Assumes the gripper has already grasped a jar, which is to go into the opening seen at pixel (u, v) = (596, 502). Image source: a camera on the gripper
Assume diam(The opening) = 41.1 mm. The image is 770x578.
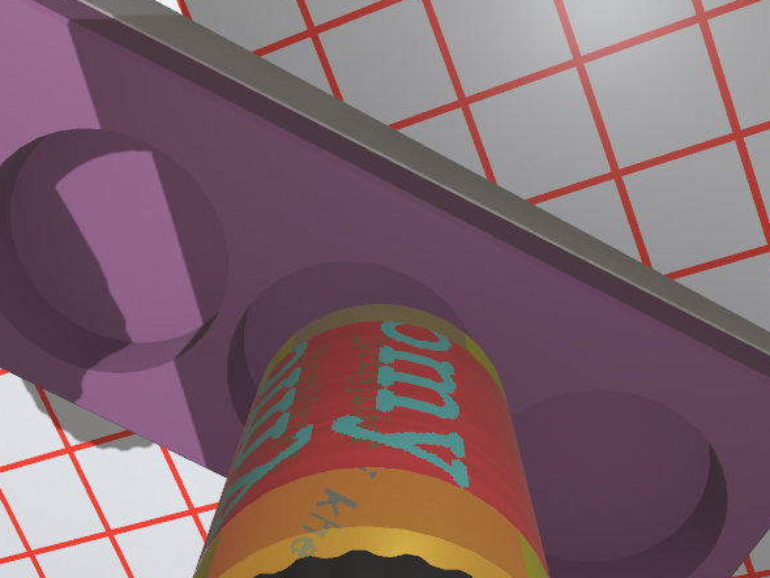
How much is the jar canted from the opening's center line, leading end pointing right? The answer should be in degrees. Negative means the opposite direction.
-4.6
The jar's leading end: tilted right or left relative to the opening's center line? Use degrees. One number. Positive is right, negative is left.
-4.6
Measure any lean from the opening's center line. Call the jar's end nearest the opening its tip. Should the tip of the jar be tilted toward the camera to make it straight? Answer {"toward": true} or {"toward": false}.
{"toward": true}
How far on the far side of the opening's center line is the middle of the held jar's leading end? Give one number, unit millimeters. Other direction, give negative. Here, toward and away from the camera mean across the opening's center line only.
-17.5
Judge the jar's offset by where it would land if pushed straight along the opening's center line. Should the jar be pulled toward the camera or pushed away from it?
pushed
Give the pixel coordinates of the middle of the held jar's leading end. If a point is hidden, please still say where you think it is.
(381, 416)
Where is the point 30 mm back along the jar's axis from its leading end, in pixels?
(375, 534)
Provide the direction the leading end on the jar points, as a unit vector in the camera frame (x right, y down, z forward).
[0.02, -0.24, 0.97]
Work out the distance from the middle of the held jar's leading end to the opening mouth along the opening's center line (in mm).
2.6 mm
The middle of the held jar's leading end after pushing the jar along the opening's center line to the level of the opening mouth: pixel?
(383, 408)
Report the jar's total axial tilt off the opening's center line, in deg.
5.2 deg
